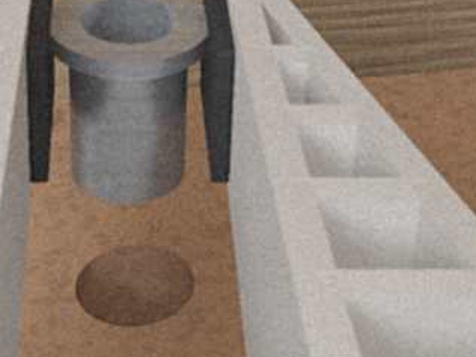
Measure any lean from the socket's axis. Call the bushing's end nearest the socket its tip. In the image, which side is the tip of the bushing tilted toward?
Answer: Left
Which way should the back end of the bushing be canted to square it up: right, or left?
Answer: It should be canted left.
